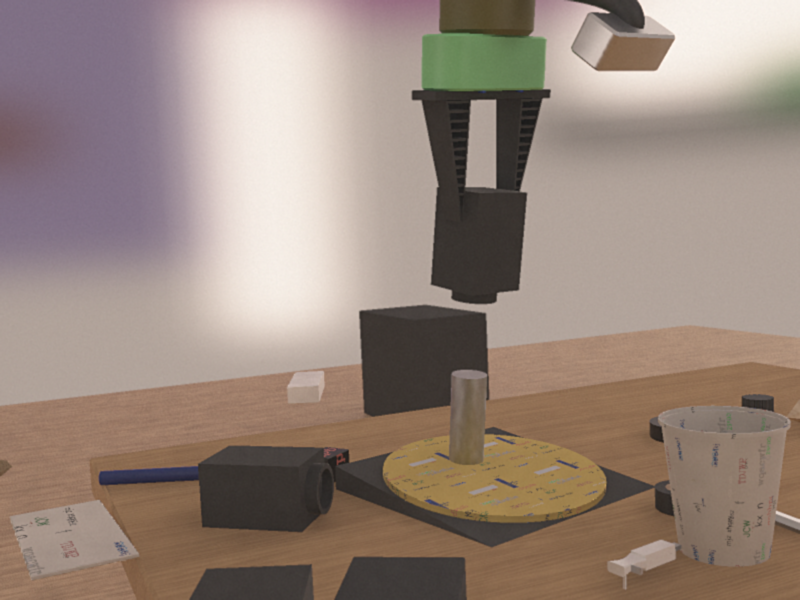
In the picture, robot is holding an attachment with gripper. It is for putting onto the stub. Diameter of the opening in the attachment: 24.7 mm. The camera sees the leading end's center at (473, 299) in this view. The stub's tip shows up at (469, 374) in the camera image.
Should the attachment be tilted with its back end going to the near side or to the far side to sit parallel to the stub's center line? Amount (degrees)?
far side, 1°
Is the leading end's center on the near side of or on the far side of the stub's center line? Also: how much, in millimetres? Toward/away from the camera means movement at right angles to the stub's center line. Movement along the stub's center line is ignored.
Unclear from this view: probably between 2 mm to the near side and 10 mm to the far side. I'd look again from closer, or from another side.
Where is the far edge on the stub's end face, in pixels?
(469, 370)
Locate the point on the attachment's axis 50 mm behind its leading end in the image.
(479, 225)
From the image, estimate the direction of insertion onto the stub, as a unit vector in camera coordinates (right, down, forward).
[-0.02, 0.98, 0.18]
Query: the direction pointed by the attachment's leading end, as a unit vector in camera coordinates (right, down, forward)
[-0.05, 0.98, 0.20]
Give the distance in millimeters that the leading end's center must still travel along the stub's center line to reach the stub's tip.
51 mm
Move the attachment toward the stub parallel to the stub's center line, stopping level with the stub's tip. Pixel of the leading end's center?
(471, 373)
